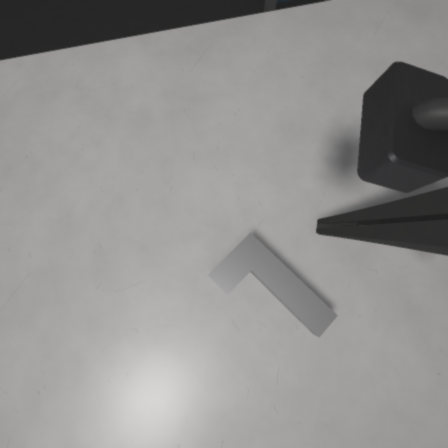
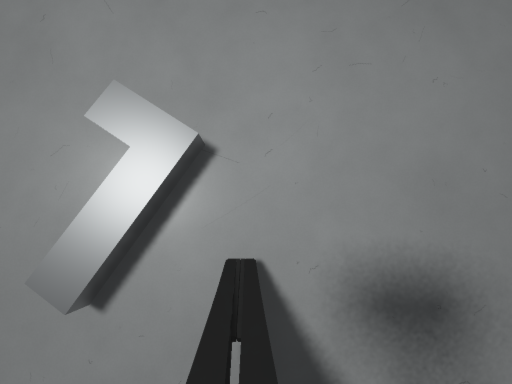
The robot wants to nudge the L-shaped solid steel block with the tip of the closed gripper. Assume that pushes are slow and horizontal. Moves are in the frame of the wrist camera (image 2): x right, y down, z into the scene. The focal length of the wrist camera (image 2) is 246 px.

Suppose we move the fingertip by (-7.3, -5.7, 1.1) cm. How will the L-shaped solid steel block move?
It slides, and turns counterclockwise by about 25° (seen from above).

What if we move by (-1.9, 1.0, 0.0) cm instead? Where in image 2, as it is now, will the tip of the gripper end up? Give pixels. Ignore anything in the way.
(206, 279)

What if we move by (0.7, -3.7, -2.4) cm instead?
(253, 192)

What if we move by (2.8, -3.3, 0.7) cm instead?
(289, 200)

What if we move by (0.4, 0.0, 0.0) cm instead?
(247, 260)
